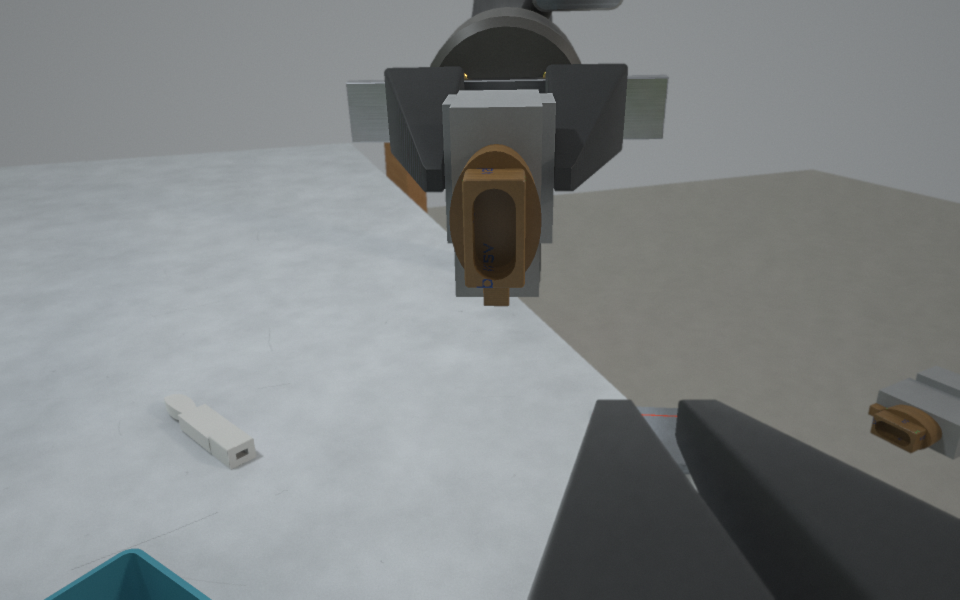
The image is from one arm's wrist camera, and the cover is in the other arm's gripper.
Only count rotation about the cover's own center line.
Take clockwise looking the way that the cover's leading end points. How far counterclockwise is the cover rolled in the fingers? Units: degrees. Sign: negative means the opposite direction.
0
